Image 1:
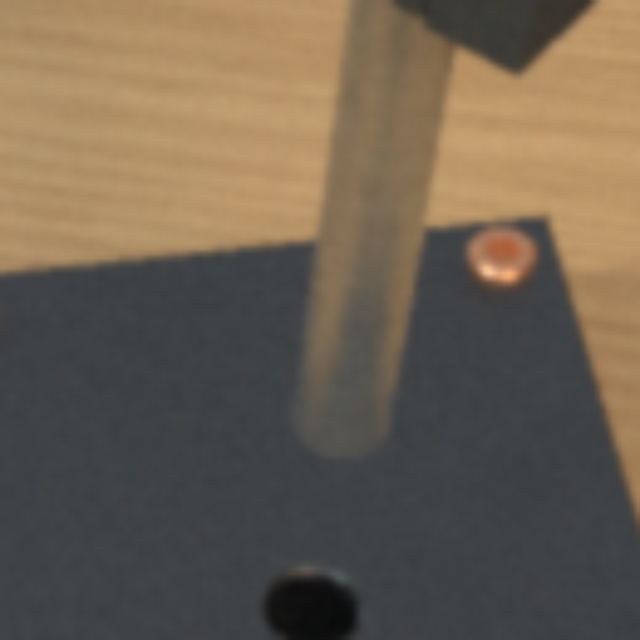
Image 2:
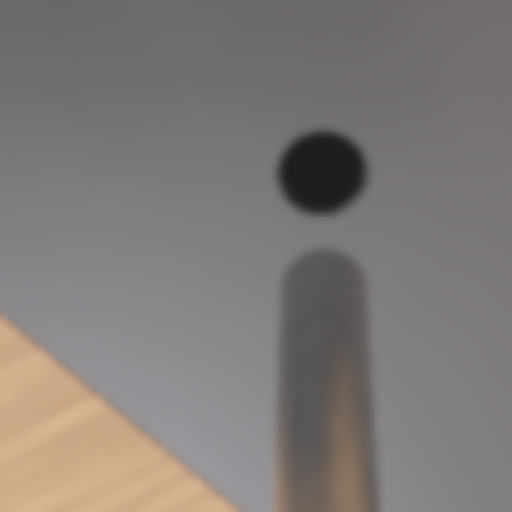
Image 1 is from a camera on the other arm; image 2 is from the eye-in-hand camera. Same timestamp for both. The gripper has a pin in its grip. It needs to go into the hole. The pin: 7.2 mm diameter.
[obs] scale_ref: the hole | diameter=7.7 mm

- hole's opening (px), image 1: (313, 607)
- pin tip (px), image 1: (340, 421)
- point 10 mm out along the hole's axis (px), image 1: (324, 533)
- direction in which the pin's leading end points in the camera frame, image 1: [0.04, 0.52, 0.85]
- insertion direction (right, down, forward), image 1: [0.04, 0.52, 0.85]
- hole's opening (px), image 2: (322, 173)
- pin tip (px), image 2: (324, 290)
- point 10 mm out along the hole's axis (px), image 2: (323, 217)
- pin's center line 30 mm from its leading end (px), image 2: (326, 474)
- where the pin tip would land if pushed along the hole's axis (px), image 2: (323, 176)
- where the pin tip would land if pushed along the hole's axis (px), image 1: (311, 610)
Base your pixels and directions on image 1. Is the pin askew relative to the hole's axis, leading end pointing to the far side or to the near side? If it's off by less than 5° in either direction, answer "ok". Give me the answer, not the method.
ok
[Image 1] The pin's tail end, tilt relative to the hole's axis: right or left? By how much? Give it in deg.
right, 0.1°
